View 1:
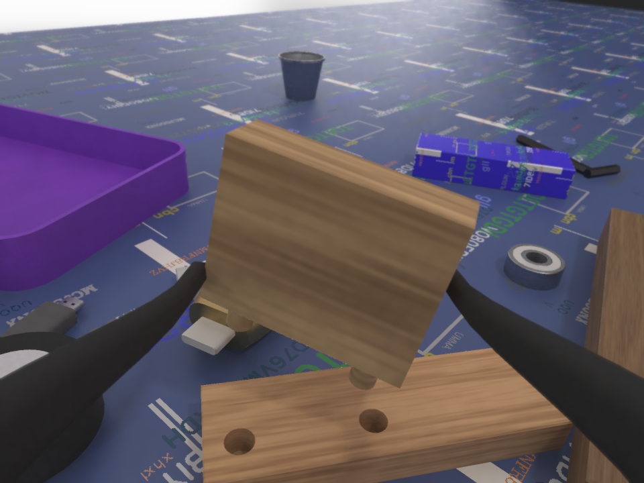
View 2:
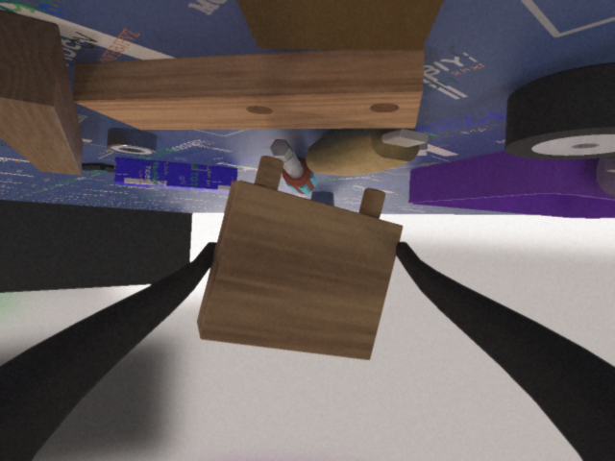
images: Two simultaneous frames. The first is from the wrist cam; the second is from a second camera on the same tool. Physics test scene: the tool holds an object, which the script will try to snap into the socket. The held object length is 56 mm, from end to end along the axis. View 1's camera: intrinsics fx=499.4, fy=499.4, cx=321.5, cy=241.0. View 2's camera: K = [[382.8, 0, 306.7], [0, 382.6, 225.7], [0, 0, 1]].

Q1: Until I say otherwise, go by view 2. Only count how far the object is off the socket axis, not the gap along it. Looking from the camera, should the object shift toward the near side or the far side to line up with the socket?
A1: Near side
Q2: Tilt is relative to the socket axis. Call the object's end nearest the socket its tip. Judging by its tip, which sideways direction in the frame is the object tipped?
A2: Right
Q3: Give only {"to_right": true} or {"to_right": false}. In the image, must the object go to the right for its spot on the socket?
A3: {"to_right": false}
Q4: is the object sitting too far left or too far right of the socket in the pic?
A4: too far right
